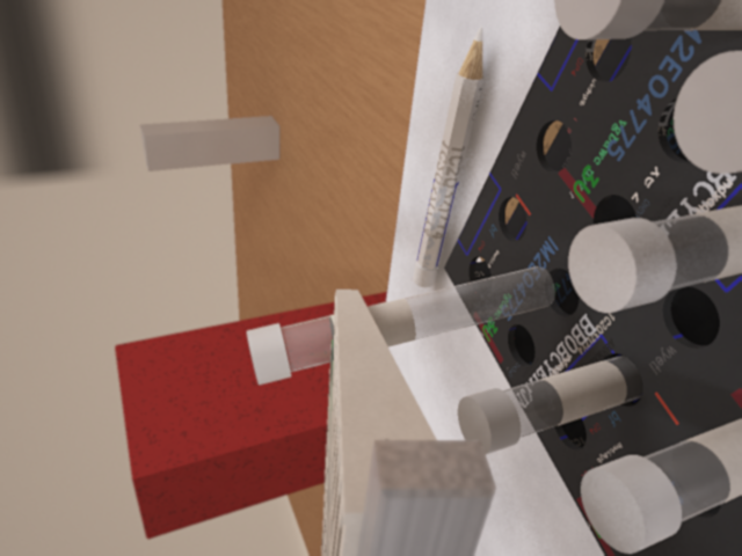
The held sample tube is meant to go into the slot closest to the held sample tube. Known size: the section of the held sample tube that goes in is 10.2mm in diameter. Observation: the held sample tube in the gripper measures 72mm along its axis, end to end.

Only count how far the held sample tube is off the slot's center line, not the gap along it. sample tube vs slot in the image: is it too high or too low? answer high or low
high
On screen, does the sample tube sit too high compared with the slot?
Yes
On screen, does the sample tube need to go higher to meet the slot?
No
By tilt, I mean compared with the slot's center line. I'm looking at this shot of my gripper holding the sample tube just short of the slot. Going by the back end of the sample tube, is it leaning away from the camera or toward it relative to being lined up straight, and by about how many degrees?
Away from the camera, 11.3°
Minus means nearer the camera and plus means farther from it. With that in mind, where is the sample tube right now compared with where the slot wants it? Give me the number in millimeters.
-2.4 mm
